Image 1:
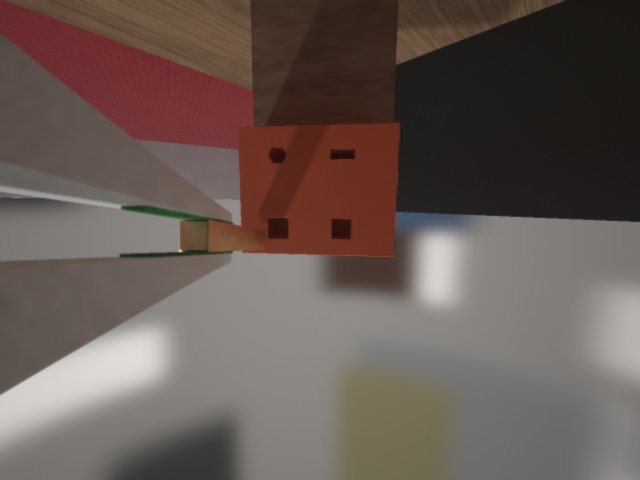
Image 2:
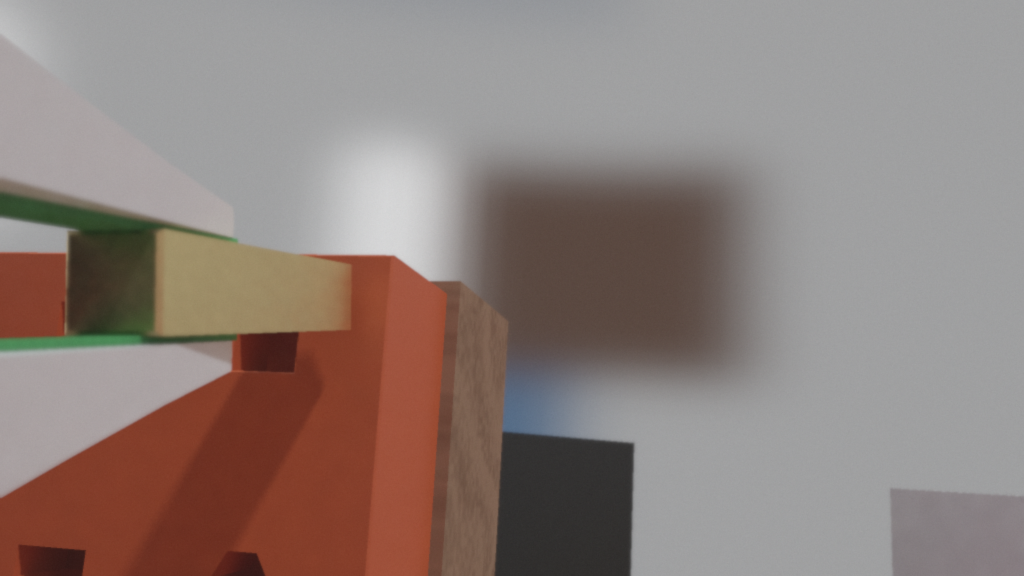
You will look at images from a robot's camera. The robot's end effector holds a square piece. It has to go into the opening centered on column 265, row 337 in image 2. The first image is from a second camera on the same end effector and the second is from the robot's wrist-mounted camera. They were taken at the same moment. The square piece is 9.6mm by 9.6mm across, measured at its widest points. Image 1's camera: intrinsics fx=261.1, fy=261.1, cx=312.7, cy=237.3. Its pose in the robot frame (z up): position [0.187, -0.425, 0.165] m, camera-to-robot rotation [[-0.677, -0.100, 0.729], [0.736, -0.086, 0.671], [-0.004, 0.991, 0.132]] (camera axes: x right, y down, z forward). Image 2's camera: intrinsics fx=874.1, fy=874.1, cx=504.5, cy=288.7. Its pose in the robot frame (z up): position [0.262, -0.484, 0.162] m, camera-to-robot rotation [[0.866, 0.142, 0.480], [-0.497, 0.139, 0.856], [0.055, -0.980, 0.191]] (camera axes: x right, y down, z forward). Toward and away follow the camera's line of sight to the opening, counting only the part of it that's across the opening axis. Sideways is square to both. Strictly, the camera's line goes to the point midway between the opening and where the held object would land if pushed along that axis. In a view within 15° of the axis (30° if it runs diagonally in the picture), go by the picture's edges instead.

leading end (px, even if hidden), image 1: (256, 240)
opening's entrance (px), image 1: (278, 228)
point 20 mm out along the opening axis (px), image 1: (267, 232)
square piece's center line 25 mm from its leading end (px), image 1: (234, 238)
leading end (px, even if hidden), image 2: (321, 297)
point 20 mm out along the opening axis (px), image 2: (195, 315)
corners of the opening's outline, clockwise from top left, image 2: (237, 303), (300, 304), (293, 372), (230, 370)
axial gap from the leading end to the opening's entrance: 3.6 mm
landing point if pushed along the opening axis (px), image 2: (330, 301)
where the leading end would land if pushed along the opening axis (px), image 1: (259, 239)

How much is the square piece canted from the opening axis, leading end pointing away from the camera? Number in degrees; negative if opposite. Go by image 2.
+6

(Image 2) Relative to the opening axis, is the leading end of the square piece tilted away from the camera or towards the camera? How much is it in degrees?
6° away

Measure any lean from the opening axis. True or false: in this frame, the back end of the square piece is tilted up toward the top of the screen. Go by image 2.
False

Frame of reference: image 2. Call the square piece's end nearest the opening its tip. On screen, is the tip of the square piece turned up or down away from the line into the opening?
up

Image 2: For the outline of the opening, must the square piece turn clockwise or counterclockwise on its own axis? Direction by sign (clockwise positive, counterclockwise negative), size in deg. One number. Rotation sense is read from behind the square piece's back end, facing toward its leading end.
+1

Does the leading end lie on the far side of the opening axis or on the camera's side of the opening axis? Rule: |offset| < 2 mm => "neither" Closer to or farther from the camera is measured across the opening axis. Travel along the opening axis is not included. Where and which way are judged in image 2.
camera's side

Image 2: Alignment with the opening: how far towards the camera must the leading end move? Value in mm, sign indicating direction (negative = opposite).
-7.8
